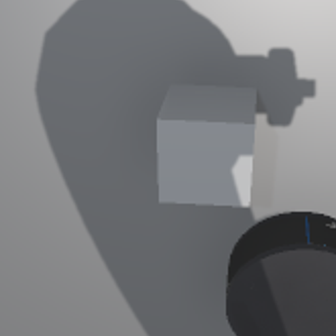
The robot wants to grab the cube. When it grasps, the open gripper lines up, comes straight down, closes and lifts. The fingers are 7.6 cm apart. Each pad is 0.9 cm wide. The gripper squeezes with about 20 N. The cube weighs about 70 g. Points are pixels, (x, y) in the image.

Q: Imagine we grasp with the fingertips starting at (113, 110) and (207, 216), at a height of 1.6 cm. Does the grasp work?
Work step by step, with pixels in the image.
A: Way in: clear.
The fingers overlap it by 2.7 cm from their tips.
They meet a corner or a slope.
That's too steep for friction to hold.
Answer: No.
